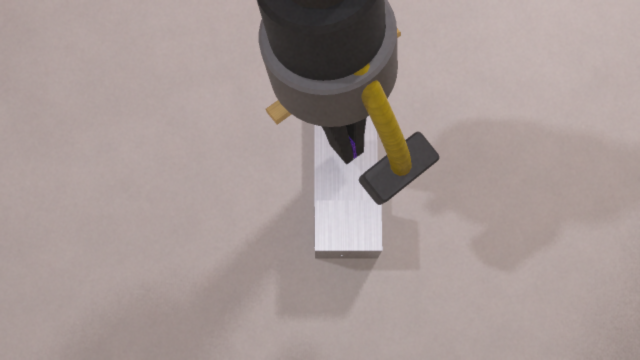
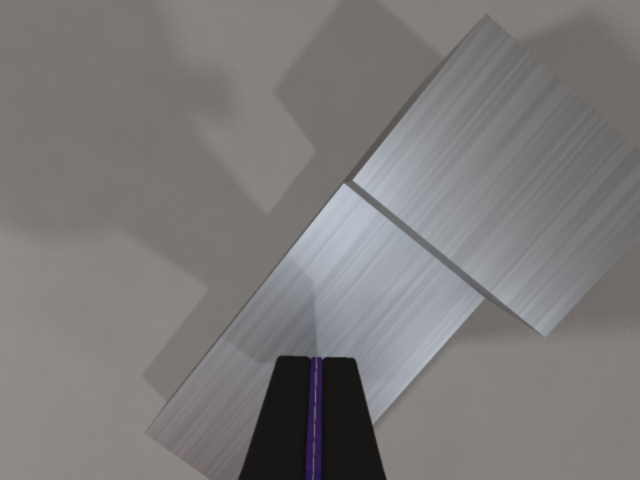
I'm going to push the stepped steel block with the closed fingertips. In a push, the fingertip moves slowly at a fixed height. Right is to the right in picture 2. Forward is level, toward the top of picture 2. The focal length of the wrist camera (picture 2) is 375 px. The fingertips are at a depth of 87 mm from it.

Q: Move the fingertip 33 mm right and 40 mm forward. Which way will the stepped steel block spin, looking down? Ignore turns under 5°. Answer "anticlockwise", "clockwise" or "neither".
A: neither

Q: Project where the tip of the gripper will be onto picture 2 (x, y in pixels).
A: (465, 228)
